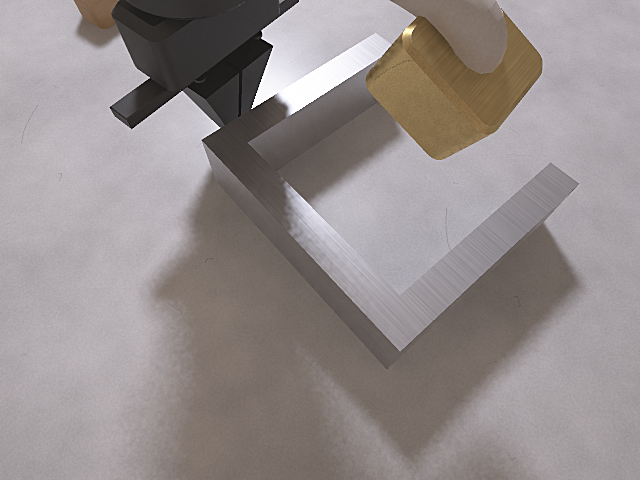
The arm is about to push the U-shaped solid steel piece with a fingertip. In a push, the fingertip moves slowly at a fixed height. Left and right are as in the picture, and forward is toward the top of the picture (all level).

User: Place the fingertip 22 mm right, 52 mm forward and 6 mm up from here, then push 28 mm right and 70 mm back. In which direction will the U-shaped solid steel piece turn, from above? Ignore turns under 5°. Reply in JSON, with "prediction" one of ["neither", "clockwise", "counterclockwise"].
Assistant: {"prediction": "neither"}

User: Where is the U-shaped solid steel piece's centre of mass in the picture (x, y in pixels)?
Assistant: [358, 199]
